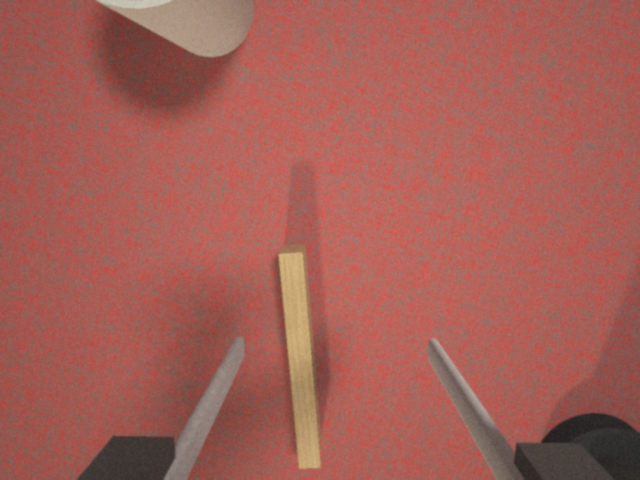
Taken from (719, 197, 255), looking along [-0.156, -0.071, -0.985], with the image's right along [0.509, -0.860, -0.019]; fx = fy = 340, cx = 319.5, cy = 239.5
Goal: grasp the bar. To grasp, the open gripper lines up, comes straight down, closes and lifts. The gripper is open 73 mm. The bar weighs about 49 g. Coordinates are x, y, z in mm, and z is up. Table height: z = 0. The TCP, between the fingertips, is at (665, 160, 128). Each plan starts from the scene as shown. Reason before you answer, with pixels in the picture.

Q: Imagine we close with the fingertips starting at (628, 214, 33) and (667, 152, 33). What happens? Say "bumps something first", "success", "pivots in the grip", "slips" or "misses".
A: Open fingertips: (236, 284) and (344, 282)
Their height above the table: 33 mm
Way in: clear.
Between the pads: nothing. They close 3 mm short of it.
Answer: misses

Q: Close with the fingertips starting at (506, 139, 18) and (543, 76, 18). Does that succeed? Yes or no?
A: Open fingertips: (251, 452) and (343, 453)
Their height above the table: 18 mm
Way in: clear.
The fingers overlap it by 12 mm from their tips.
Width at the pads: 15 mm
Once gripped, the pads press on it head-on.
Weight: about 49 g
Center of mass: (302, 356), 81 mm horizontally from the middle of where it's gripped
The pads can hold that.
Answer: Yes

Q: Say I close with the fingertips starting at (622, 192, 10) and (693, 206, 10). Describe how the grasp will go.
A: Open fingertips: (266, 297) and (297, 206)
Their height above the table: 10 mm
Way in: clear.
The fingers overlap it by 21 mm from their tips.
They only catch its edge, so the first finger pushes it aside.
Answer: A finger catches its edge, and pushes it aside.

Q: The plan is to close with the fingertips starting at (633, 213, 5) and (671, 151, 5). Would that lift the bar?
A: Open fingertips: (249, 269) and (345, 267)
Their height above the table: 5 mm
Way in: clear.
The fingers overlap it by 25 mm from their tips.
Width at the pads: 16 mm
Once gripped, the pads press on it head-on.
Weight: about 49 g
Center of mass: (302, 356), 66 mm horizontally from the middle of where it's gripped
The pads can hold that.
Answer: Yes.

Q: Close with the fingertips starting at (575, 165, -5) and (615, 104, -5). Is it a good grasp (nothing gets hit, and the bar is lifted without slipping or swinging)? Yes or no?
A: Open fingertips: (269, 353) and (358, 350)
Their height above the table: -5 mm
Way in: a finger hits the table at (360, 350).
Answer: No
